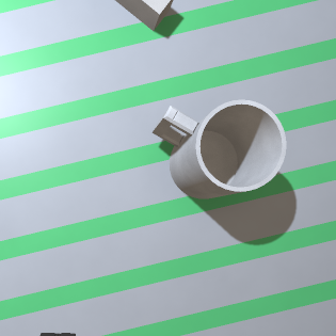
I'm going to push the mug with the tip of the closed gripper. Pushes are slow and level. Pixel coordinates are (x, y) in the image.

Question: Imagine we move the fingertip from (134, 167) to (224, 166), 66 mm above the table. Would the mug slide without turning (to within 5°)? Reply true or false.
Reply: false
